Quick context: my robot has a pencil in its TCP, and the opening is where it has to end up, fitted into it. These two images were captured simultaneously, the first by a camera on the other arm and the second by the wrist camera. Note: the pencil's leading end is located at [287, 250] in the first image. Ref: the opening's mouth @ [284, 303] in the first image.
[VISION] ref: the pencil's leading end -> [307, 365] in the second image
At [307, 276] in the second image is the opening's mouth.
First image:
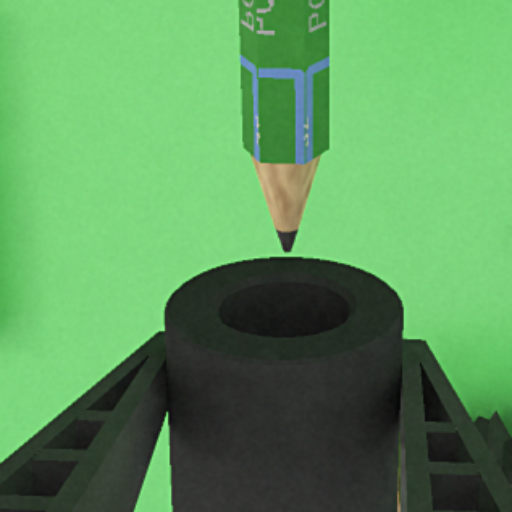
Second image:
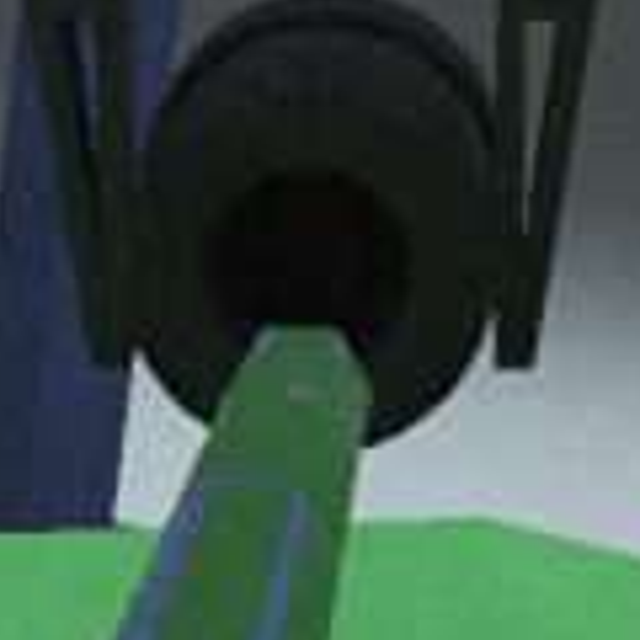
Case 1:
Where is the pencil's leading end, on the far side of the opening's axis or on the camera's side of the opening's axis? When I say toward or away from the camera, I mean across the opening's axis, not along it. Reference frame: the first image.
far side

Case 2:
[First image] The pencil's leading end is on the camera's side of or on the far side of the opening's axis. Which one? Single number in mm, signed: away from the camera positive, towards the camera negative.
5.4

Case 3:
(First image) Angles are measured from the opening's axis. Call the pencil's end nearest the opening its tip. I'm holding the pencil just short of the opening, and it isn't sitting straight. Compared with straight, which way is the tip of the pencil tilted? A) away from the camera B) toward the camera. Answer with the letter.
A
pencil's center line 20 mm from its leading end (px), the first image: [285, 83]
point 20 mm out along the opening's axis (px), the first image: [284, 127]
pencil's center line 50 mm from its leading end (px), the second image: [271, 480]
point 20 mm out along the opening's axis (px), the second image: [294, 339]
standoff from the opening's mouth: 3.9 mm
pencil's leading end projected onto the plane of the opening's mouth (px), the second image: [310, 352]
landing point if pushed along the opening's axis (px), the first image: [287, 282]
